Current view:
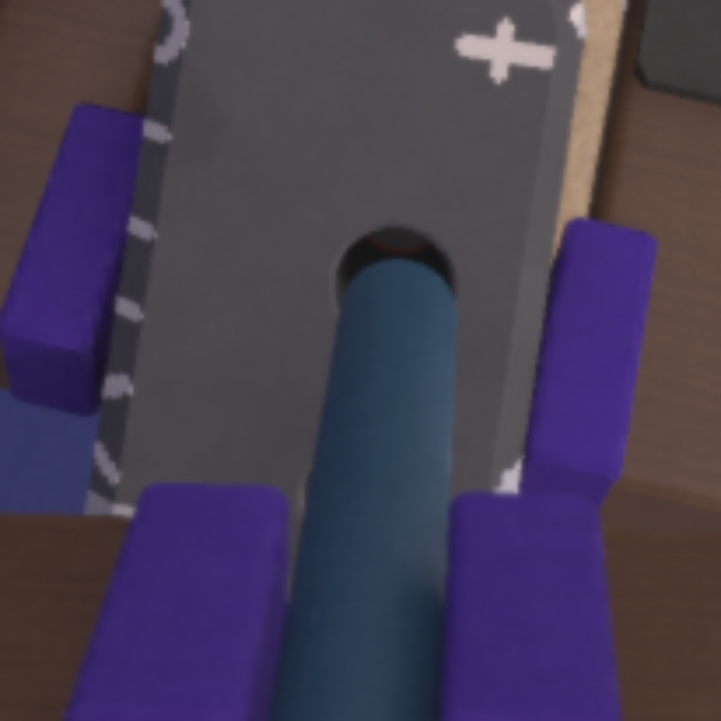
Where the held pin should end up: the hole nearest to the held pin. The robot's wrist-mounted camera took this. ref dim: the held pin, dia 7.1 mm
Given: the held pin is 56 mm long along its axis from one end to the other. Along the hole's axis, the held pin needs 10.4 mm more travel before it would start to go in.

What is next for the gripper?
Tilt the held pin's rear end 7.9 degrees toward the top of the picture, pivoting on its tip. Move the held pin 0.6 mm to the left and 1.3 mm toward the bottom of the picture. Then guide it straight in.
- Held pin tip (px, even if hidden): x=398, y=309
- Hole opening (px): x=392, y=287
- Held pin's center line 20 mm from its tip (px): x=382, y=463
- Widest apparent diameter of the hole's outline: 118 px
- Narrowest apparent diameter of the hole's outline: 116 px
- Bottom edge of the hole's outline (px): x=392, y=346
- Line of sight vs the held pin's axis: 22.6 degrees
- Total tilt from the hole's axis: 7.9 degrees
